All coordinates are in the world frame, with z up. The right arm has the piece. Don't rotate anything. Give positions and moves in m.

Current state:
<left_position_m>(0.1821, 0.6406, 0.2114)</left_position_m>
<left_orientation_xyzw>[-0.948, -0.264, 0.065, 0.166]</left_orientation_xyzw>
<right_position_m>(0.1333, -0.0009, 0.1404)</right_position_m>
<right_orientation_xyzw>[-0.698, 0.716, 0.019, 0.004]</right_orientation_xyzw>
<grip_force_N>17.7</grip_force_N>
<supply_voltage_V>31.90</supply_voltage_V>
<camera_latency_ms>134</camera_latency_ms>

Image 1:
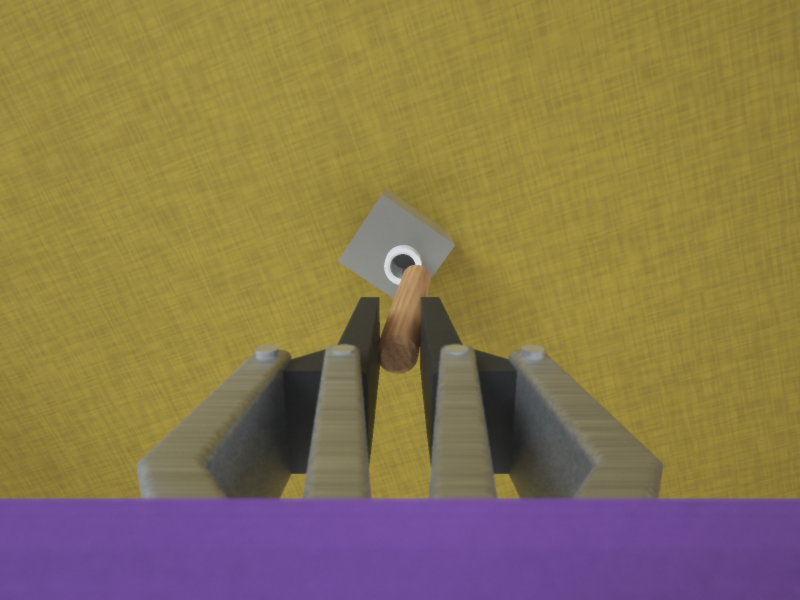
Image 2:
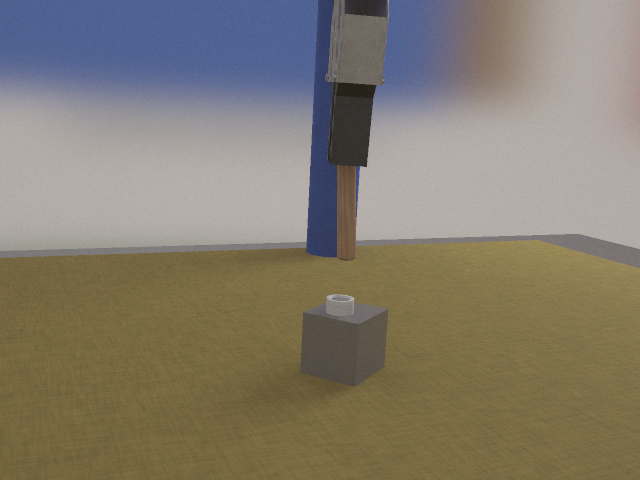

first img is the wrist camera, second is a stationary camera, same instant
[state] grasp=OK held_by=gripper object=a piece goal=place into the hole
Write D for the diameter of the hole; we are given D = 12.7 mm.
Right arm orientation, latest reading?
[-0.698, 0.716, 0.019, 0.004]
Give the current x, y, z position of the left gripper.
(0.1821, 0.6406, 0.2114)
